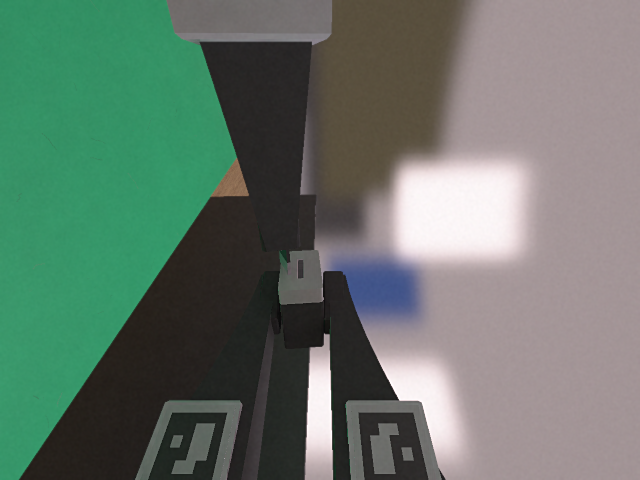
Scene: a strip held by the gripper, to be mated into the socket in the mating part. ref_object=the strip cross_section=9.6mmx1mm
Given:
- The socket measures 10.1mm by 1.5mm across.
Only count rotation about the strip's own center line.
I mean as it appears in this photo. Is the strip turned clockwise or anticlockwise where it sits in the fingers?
Anticlockwise
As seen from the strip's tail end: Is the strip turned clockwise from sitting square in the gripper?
No
